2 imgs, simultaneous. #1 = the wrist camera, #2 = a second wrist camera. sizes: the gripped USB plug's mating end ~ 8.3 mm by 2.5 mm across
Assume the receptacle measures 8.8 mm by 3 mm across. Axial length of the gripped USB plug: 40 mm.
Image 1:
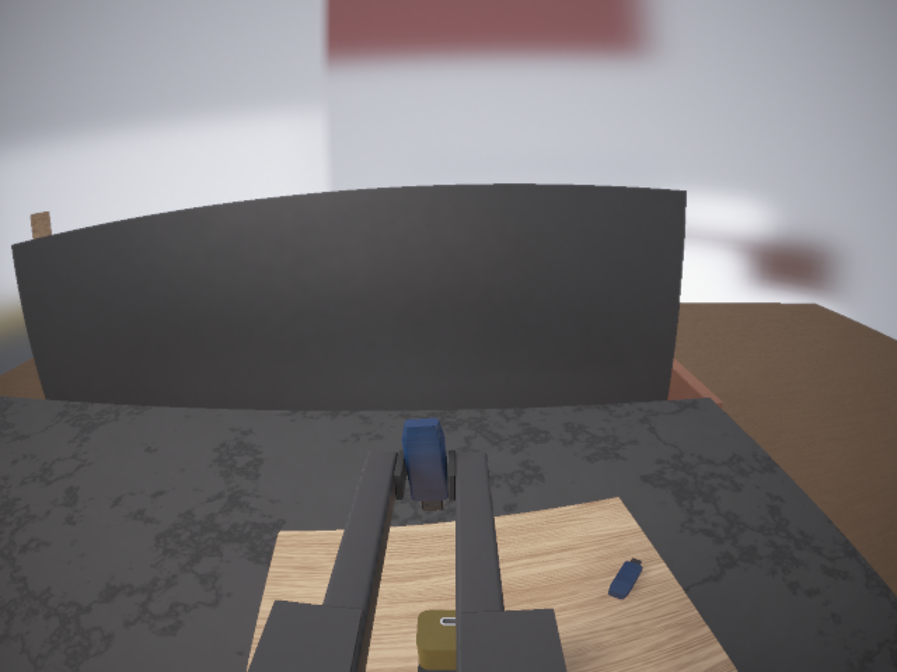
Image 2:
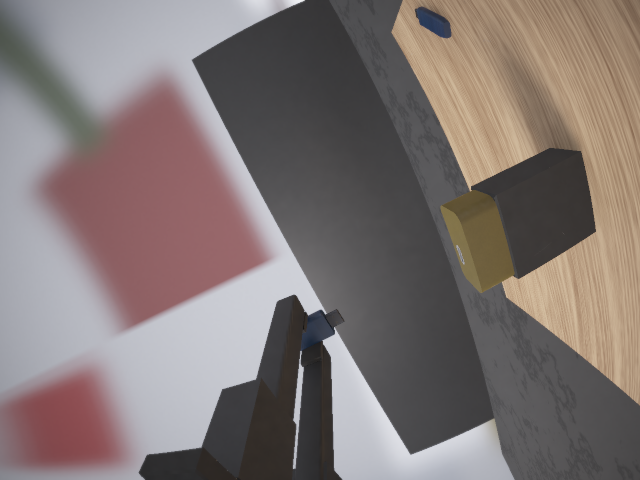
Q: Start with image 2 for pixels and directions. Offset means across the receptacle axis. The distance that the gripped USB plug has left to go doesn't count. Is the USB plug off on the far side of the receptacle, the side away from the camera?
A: Yes
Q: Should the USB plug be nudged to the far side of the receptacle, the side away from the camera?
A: No
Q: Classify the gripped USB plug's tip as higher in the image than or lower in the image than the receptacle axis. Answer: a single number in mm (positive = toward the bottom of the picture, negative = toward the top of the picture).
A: +1.9
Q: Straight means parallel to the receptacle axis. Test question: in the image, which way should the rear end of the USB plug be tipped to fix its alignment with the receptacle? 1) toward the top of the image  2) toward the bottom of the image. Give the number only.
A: 1
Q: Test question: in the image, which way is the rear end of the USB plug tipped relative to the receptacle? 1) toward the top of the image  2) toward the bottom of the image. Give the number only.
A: 2
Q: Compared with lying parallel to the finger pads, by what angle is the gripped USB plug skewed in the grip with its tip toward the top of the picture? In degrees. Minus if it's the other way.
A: +5
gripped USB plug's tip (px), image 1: (433, 509)
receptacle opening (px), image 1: (451, 621)
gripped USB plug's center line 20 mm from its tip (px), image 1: (427, 468)
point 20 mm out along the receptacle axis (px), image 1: (450, 594)
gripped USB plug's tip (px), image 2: (340, 315)
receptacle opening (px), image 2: (460, 254)
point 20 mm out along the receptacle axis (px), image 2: (423, 273)
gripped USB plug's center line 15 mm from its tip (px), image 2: (314, 328)
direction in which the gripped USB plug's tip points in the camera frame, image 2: [0.87, -0.48, -0.10]
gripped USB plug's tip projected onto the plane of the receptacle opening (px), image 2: (459, 259)
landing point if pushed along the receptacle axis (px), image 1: (440, 611)
